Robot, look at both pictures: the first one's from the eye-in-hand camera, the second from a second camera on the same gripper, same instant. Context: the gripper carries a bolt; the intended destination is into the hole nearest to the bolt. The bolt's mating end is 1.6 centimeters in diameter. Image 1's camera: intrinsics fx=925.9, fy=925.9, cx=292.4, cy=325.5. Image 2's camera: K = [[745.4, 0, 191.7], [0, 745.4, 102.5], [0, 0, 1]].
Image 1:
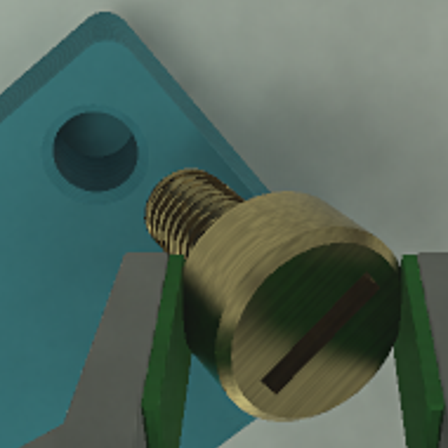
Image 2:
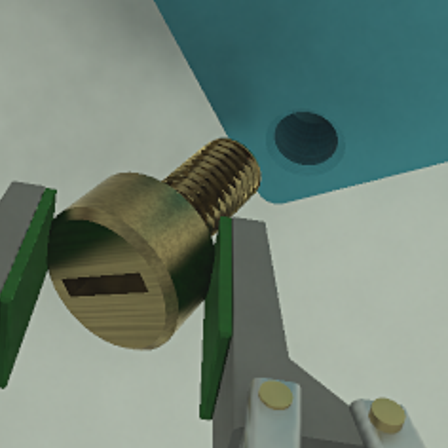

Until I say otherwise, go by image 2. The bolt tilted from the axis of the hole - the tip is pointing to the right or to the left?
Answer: right
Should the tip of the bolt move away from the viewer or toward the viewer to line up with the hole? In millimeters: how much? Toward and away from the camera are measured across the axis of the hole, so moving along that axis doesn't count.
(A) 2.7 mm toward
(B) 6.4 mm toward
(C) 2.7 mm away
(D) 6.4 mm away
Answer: C
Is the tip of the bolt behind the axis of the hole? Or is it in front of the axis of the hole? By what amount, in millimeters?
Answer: in front, 2.7 mm
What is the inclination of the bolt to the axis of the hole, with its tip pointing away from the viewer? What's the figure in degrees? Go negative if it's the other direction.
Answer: 1
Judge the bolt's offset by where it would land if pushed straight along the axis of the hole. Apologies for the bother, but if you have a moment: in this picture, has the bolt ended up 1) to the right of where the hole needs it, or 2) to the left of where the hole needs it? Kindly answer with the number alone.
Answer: 2
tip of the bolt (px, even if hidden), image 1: (185, 209)
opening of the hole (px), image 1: (95, 156)
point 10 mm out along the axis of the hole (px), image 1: (96, 174)
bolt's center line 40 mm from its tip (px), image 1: (293, 308)
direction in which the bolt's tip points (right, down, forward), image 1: [-0.48, -0.45, 0.75]
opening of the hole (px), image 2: (304, 143)
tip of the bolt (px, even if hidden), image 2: (232, 167)
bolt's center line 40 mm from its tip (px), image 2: (129, 261)
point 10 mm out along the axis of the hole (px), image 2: (299, 165)
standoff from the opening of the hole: 22.3 mm
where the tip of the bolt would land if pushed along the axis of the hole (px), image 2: (249, 117)
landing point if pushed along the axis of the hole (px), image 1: (175, 166)
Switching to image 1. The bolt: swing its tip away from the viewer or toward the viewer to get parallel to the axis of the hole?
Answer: away
